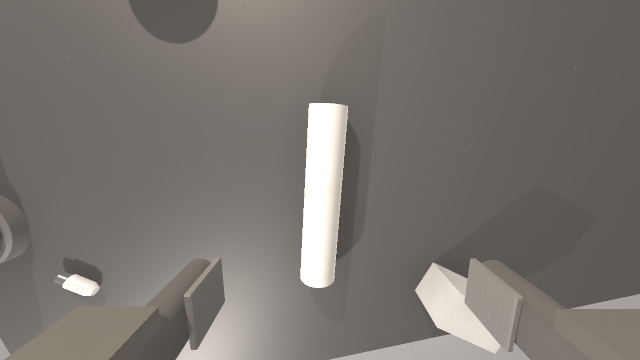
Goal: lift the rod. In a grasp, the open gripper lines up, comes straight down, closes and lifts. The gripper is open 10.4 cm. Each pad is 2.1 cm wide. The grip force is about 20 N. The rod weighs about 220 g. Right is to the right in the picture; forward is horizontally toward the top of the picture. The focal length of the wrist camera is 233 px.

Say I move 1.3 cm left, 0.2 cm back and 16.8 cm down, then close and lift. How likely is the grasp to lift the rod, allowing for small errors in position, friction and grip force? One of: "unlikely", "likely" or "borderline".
likely

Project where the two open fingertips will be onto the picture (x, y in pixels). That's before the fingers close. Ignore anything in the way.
[273, 190] and [364, 190]

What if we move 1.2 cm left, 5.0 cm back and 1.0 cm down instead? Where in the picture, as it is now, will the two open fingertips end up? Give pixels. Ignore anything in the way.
[216, 354] and [419, 355]

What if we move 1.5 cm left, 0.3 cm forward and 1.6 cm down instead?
[206, 254] and [417, 254]

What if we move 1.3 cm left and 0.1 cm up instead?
[193, 281] and [438, 282]
